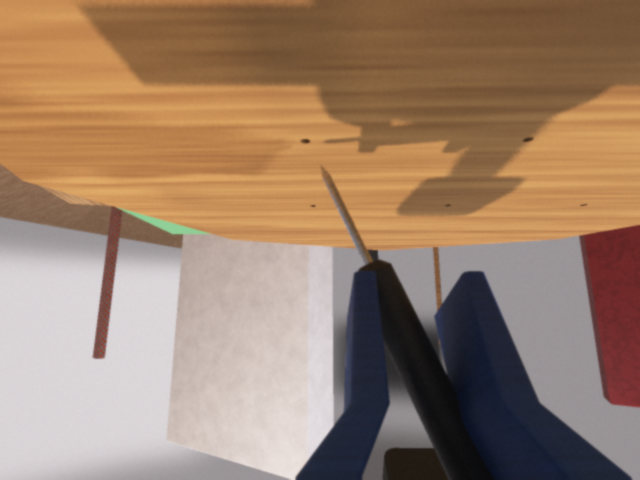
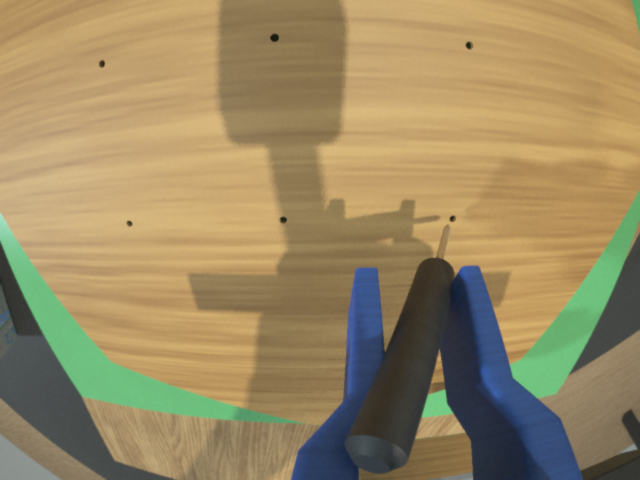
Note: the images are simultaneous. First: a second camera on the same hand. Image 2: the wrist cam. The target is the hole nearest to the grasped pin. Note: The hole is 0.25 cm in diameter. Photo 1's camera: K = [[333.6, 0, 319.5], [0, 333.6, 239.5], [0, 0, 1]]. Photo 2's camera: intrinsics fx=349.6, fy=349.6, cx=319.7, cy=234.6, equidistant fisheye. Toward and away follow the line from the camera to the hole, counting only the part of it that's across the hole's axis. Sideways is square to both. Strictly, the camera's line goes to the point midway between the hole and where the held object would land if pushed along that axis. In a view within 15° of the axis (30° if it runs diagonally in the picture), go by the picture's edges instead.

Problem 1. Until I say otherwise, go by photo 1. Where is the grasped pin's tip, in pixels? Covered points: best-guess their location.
[321, 165]
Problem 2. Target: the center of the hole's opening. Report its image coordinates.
[305, 141]
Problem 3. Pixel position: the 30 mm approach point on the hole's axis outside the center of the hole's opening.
[304, 259]
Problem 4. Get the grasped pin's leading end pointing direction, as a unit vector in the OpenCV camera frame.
[-0.41, -0.89, 0.19]
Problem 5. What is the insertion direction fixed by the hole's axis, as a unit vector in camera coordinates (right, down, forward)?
[0.00, -0.98, 0.19]
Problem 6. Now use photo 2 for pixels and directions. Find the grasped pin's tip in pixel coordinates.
[448, 224]
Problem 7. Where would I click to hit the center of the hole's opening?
[452, 218]
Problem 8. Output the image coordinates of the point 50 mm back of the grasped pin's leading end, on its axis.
[419, 331]
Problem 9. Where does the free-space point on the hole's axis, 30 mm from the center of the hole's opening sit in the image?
[489, 267]
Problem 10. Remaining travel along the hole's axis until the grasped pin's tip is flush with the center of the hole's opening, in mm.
6 mm
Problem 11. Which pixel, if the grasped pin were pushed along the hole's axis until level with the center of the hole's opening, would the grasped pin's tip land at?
[442, 216]
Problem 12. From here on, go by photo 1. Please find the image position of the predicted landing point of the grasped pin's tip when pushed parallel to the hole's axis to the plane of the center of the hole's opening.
[321, 142]
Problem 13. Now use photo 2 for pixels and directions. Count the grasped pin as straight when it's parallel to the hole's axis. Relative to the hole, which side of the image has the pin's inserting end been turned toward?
Right
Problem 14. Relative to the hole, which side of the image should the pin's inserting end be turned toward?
Left
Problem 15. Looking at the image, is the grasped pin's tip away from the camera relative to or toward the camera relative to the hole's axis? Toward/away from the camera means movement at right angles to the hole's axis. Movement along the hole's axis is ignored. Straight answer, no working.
Toward
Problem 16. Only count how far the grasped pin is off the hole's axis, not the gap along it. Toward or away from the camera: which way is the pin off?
Toward the camera
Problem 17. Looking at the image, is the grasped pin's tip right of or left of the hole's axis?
Left
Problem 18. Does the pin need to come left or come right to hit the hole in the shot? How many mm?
Right, 2 mm
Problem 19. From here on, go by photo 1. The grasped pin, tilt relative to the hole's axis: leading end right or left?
Left
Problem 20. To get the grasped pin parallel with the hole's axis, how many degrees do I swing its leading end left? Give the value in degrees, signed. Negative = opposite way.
-24
